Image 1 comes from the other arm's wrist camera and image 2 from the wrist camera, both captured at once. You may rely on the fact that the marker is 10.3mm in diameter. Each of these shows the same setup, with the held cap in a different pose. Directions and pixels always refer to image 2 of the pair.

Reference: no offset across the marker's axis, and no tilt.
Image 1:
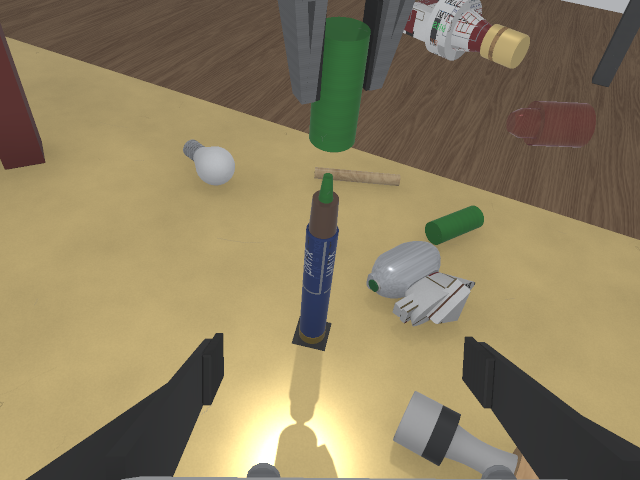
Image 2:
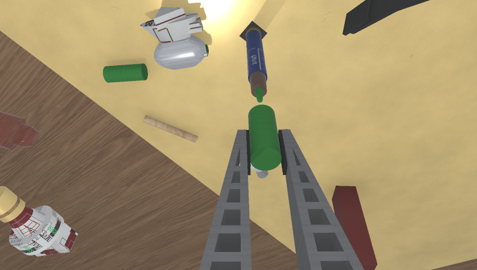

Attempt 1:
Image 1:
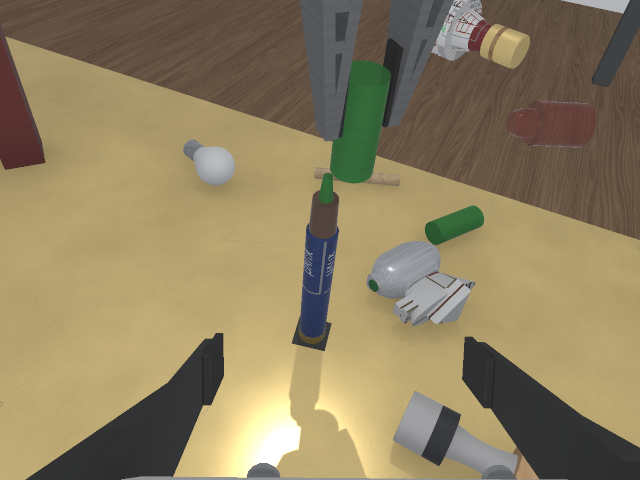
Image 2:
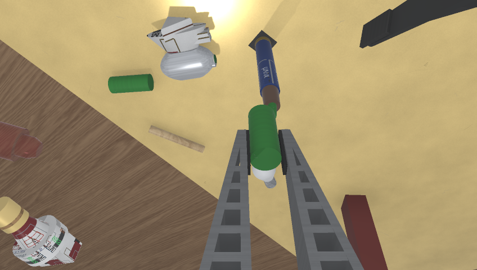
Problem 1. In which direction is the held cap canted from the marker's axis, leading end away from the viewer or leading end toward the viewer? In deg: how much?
0°
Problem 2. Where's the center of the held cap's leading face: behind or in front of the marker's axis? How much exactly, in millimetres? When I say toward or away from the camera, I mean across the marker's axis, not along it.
In front, 3.7 mm

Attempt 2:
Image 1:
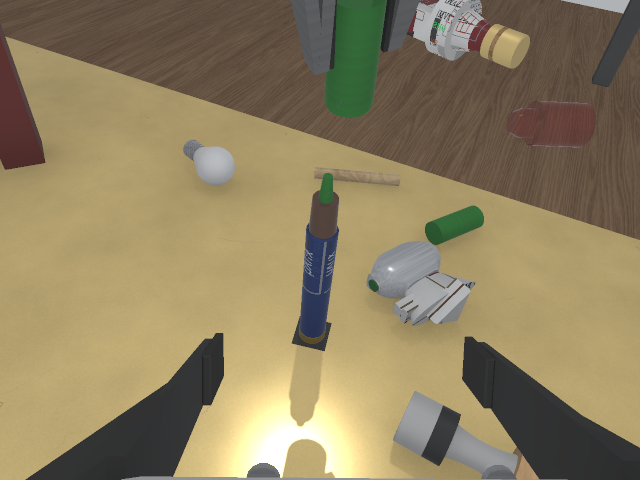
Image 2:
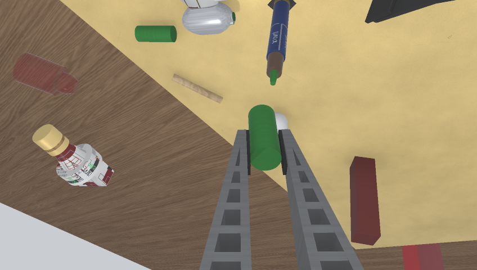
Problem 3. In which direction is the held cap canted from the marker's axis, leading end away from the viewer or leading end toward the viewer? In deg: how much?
Away, 10°
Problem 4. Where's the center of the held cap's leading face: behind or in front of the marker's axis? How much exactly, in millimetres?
In front, 0.2 mm

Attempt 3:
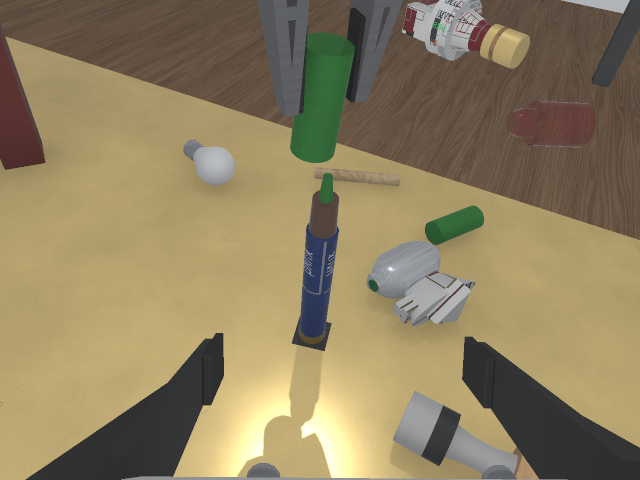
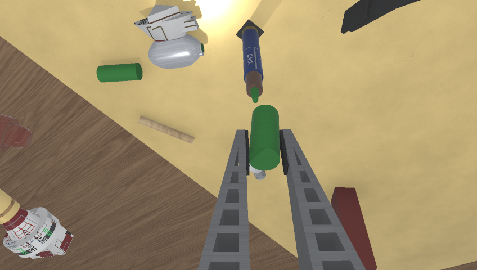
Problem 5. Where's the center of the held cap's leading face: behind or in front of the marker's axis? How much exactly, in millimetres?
Behind, 3.6 mm

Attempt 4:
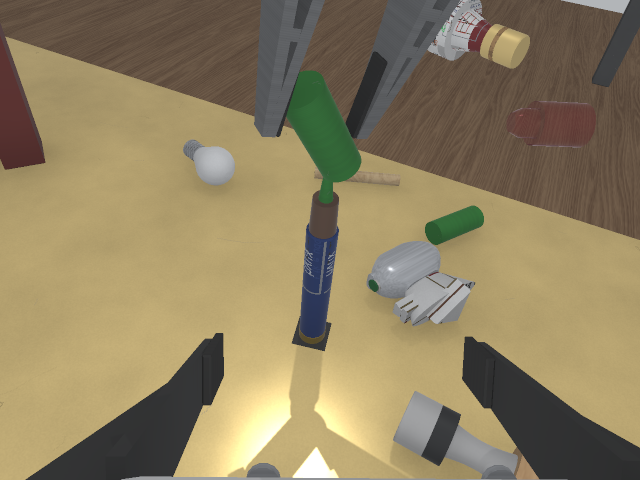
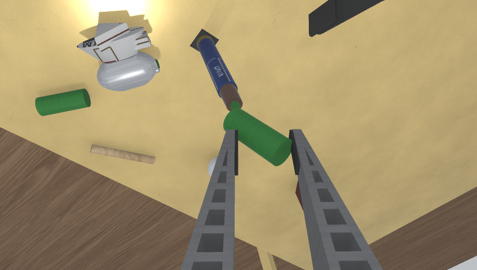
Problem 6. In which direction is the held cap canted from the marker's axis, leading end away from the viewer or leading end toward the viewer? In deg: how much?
Toward, 11°
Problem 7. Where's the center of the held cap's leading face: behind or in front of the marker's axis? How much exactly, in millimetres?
In front, 1.5 mm

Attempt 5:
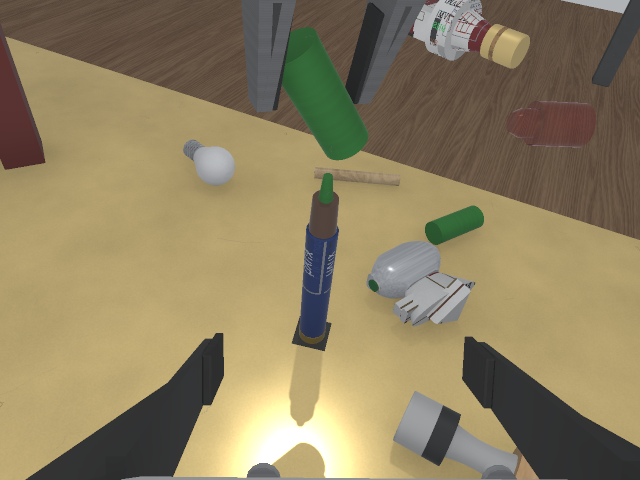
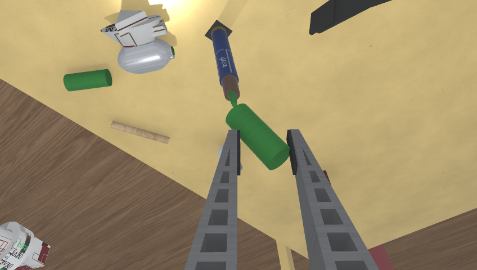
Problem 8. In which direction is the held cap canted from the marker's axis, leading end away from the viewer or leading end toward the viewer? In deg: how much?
Toward, 15°
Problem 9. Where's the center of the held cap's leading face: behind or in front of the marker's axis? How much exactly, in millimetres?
In front, 6.9 mm
